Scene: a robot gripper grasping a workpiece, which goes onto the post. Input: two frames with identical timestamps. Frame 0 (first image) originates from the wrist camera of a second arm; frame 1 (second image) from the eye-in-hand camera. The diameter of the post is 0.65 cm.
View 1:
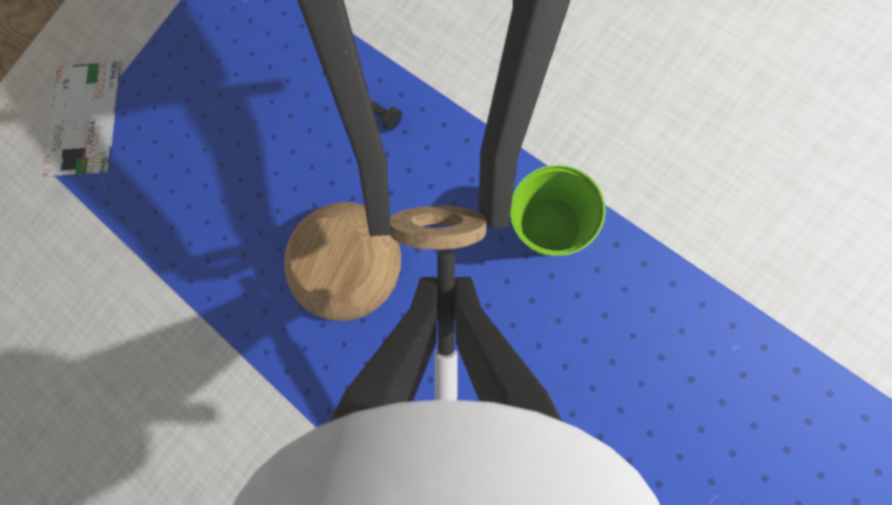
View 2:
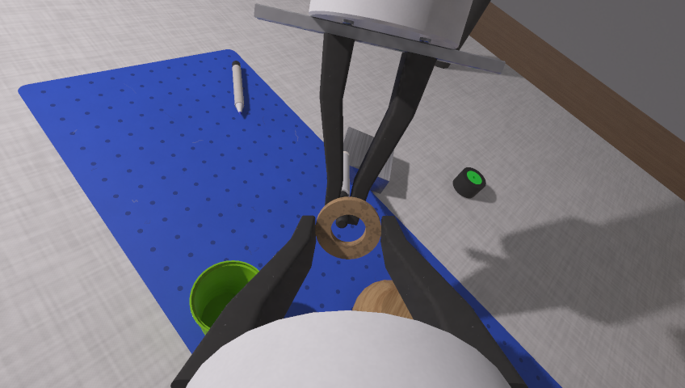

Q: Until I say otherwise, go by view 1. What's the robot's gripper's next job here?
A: It's lined up and straight, so guide it straight on.
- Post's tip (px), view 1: [445, 252]
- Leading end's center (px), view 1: [437, 231]
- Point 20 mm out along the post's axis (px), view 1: [445, 197]
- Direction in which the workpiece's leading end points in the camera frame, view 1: [0.00, 0.93, 0.38]
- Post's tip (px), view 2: [341, 223]
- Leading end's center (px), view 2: [348, 226]
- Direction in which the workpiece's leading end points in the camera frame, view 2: [0.01, -0.36, 0.93]
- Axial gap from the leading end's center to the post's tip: 9 mm
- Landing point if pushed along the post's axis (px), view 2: [348, 219]
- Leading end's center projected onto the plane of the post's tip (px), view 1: [437, 255]
